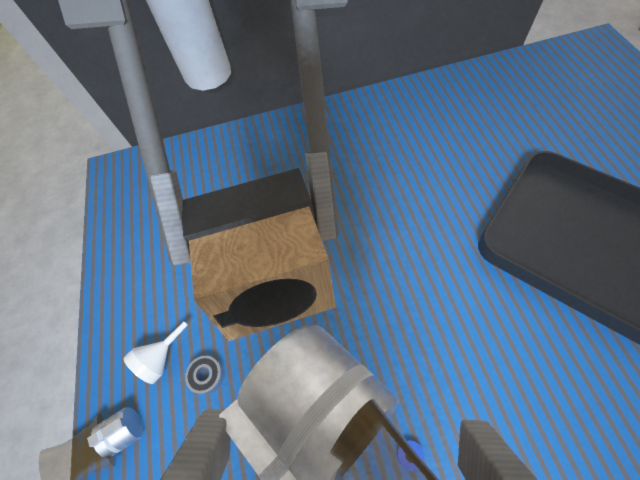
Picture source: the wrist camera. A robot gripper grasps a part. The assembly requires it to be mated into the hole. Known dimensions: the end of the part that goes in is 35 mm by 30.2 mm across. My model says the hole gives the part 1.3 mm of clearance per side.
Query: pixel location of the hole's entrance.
[273, 304]
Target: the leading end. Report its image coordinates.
[281, 366]
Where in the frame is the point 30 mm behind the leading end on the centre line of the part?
[364, 457]
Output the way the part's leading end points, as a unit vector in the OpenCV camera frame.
[-0.70, -0.54, 0.47]
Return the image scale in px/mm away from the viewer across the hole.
1.3
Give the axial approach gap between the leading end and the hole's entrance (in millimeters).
31.7 mm
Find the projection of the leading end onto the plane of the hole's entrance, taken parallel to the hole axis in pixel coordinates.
[260, 272]
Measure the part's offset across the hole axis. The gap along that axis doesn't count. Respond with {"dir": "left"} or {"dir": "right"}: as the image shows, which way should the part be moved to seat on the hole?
{"dir": "right"}
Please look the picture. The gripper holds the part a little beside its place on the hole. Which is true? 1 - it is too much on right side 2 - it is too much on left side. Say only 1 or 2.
2
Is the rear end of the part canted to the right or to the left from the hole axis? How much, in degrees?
Right, 28°
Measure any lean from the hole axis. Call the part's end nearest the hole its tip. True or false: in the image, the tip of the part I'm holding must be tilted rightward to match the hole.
True
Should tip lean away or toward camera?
toward
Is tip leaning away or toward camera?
away
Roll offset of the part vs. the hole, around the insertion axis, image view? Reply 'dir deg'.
cw 8
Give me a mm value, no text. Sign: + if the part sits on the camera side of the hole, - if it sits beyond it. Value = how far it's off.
23.2
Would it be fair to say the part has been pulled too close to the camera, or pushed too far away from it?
pulled
